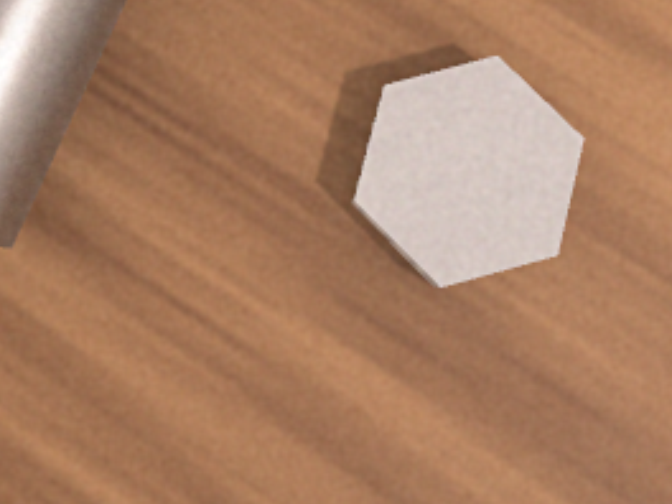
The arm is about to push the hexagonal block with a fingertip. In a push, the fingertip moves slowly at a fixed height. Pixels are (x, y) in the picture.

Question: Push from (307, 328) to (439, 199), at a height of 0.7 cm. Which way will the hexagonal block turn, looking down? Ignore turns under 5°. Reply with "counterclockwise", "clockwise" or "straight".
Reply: straight
